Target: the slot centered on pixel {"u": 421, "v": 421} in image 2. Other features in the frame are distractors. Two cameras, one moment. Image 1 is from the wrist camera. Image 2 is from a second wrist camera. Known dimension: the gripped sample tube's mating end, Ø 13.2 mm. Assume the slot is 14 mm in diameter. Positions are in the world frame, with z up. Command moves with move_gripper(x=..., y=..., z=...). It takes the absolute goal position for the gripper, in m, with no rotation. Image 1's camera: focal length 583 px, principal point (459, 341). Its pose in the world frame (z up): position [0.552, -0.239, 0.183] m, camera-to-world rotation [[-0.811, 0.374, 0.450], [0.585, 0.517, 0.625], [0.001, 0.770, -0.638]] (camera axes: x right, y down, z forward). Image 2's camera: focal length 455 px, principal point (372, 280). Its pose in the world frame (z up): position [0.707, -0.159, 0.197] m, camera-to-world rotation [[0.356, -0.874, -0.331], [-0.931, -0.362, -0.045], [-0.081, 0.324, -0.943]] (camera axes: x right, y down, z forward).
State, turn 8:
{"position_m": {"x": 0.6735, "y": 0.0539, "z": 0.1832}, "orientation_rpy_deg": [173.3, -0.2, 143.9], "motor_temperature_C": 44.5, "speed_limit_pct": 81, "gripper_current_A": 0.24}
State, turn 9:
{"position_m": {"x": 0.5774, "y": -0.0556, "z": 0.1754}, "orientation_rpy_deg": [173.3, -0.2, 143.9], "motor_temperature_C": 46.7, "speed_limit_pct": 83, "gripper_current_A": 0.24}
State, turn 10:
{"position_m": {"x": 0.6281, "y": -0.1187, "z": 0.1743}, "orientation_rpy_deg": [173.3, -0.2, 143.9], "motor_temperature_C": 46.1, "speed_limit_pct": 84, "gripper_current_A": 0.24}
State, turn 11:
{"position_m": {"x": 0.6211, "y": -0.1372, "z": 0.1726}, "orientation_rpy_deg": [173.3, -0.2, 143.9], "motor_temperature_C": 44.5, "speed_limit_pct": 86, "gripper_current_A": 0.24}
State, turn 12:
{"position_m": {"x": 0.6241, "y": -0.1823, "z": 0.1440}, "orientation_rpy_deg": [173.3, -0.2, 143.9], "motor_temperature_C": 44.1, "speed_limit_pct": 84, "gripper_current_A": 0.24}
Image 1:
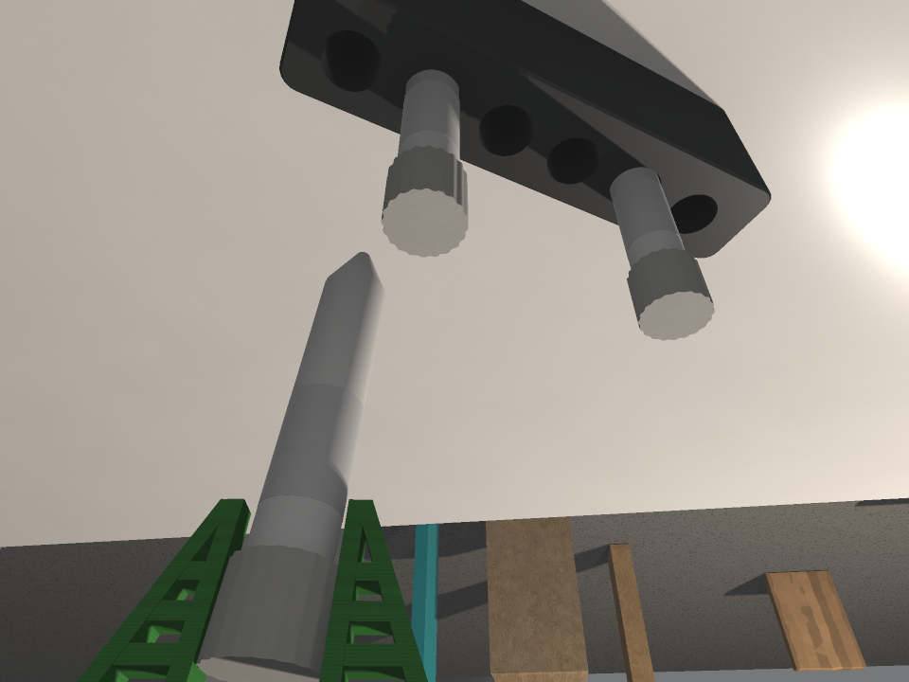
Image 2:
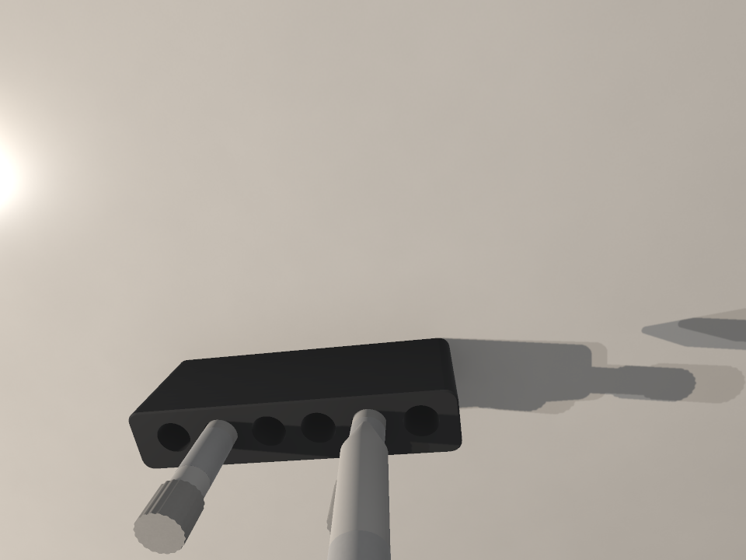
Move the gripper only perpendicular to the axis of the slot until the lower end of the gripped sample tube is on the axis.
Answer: move_gripper(x=0.6097, y=-0.2071, z=0.1440)

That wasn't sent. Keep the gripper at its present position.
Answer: move_gripper(x=0.6241, y=-0.1823, z=0.1440)

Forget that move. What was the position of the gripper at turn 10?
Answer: {"x": 0.6281, "y": -0.1187, "z": 0.1743}

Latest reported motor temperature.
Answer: 44.1 C
